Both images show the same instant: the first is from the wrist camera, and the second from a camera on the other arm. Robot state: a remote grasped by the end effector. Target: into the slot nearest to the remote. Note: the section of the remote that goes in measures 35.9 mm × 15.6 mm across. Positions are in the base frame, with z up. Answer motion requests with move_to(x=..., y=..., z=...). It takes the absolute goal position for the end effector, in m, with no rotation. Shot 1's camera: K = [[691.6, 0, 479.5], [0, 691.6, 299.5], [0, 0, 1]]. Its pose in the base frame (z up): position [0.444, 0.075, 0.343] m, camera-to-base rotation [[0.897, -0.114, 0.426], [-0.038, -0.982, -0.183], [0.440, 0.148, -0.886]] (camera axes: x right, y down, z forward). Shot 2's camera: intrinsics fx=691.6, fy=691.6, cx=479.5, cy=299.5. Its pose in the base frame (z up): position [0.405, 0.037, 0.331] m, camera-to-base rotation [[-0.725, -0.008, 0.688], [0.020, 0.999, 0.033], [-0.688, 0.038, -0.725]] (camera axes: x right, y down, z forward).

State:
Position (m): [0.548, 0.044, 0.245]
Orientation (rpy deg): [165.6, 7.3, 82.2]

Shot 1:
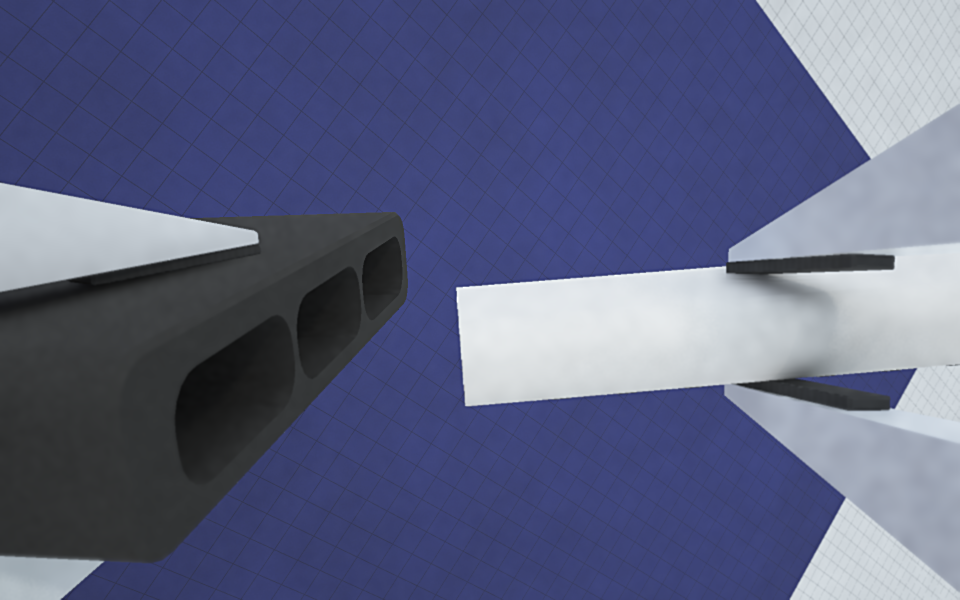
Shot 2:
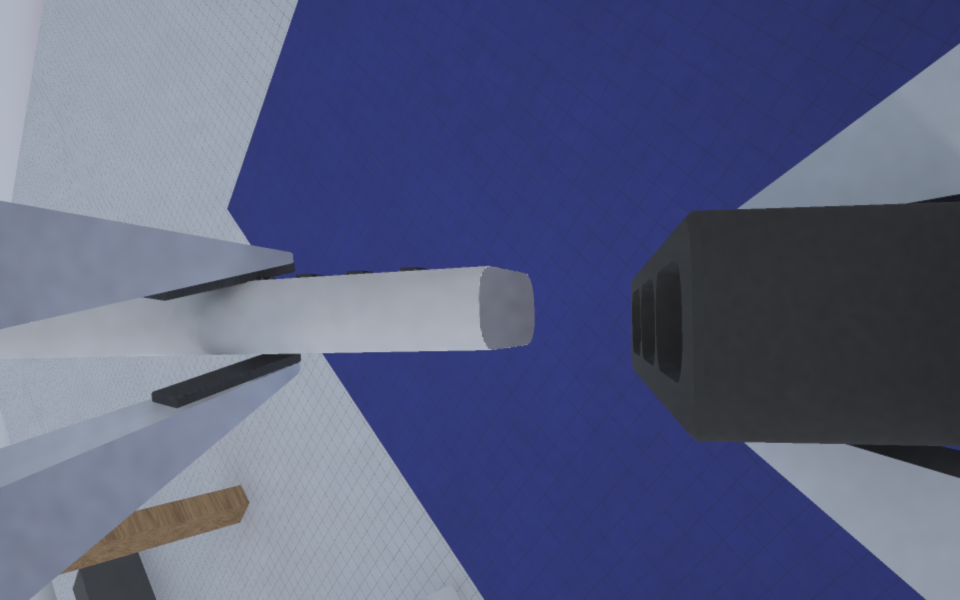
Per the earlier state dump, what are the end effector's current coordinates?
[0.548, 0.044, 0.245]
